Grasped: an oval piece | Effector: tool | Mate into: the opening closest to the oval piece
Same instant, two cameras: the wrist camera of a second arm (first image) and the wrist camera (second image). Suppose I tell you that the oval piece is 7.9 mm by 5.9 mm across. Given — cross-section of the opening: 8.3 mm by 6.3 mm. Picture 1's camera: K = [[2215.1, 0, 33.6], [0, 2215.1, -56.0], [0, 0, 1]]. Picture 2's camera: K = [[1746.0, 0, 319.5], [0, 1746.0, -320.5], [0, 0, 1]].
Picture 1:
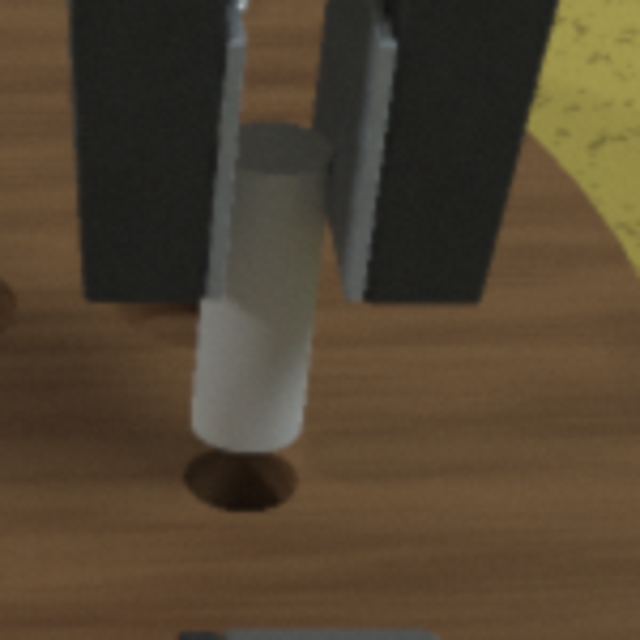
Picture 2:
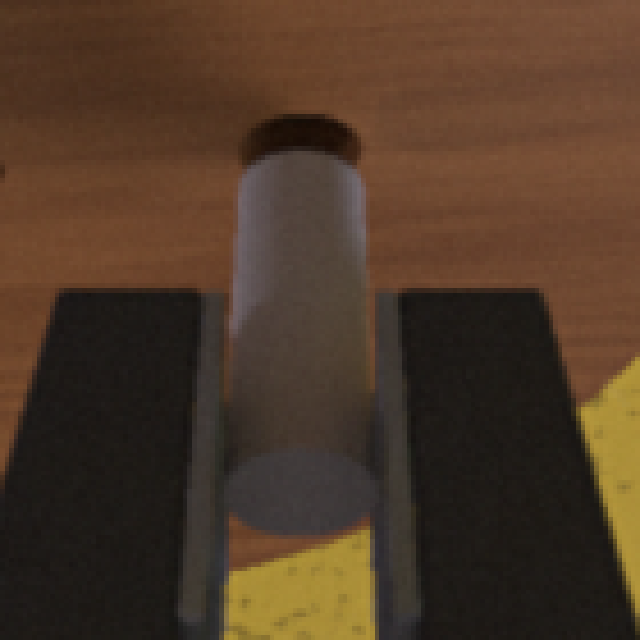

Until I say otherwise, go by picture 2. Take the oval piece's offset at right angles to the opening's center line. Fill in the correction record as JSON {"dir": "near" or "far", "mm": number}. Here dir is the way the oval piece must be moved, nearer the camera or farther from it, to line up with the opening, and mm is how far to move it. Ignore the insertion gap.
{"dir": "far", "mm": 1}
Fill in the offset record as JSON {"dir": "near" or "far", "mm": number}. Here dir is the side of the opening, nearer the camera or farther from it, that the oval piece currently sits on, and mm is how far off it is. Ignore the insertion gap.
{"dir": "near", "mm": 1}
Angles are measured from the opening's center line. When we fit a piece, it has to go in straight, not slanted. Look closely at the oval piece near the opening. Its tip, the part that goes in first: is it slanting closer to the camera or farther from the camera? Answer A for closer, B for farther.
B
